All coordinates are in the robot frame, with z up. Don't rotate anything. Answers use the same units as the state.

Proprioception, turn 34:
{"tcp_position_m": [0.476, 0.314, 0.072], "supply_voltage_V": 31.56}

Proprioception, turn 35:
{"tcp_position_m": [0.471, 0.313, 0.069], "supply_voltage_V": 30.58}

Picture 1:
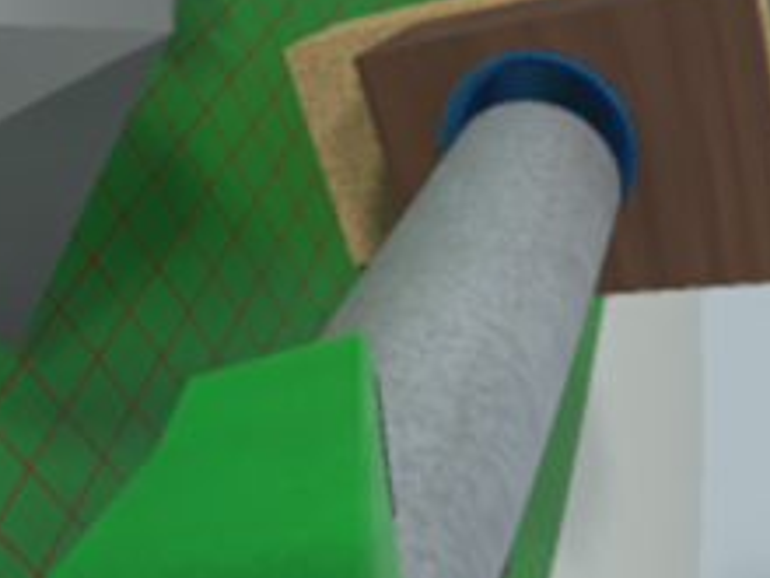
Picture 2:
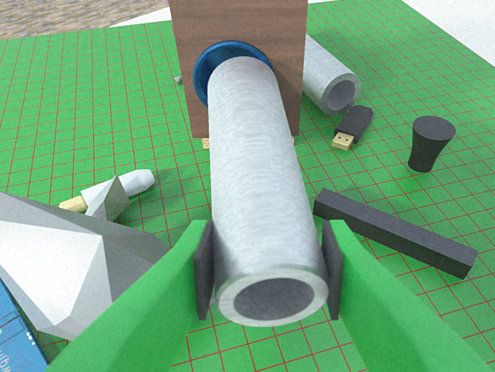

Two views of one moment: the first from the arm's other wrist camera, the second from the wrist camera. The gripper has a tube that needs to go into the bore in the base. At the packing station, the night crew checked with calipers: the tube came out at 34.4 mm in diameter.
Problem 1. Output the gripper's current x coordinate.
0.471 m
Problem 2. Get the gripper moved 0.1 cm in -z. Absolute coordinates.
[0.471, 0.313, 0.068]
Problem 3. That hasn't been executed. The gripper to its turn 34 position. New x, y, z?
[0.476, 0.314, 0.072]
